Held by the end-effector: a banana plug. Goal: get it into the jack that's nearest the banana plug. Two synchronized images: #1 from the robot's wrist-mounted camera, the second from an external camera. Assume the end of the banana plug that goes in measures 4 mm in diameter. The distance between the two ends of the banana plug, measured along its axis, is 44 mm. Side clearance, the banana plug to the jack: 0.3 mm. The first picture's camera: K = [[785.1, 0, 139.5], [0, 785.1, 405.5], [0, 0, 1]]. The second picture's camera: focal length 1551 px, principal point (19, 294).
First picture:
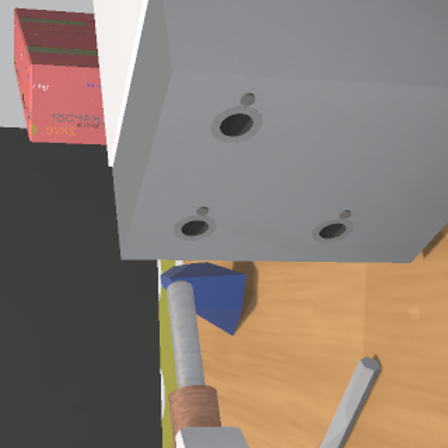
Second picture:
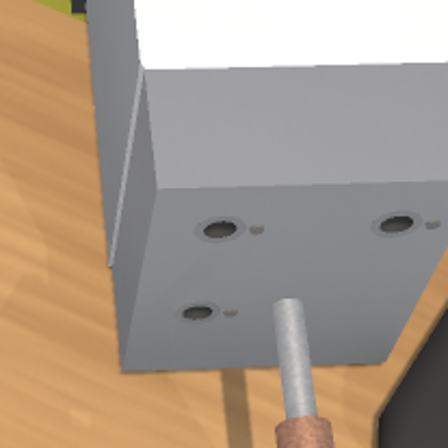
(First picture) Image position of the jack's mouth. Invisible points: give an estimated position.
(194, 228)

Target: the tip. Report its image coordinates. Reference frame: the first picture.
(179, 284)

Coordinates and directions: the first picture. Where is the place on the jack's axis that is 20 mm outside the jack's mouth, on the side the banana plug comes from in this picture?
(209, 334)

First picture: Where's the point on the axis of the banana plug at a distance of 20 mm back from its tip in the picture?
(194, 407)

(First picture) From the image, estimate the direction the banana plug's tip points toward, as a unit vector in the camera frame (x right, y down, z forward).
[-0.09, -0.93, 0.34]

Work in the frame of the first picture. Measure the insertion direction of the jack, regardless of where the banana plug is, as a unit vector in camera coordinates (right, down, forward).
[-0.09, -0.93, 0.36]

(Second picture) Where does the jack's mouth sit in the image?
(220, 229)

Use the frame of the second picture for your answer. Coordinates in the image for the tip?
(286, 301)

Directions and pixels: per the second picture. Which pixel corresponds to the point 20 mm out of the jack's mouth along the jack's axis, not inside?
(236, 358)

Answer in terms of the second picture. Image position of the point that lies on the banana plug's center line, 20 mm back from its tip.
(304, 441)

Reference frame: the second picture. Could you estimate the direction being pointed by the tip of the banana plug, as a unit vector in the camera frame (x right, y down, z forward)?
[-0.03, -0.88, 0.47]

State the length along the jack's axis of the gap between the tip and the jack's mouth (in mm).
14.7 mm

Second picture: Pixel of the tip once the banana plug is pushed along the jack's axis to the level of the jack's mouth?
(272, 206)

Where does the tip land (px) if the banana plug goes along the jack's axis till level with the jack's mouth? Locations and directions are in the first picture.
(168, 204)

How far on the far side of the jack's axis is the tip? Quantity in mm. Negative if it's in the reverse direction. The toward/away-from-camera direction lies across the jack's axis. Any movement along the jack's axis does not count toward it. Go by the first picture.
-7.8

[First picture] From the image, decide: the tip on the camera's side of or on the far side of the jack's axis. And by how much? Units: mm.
camera's side, 7.8 mm

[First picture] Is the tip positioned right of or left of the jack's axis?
left

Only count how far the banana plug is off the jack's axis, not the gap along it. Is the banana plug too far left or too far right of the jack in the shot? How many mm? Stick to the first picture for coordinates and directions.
Left, 3.7 mm
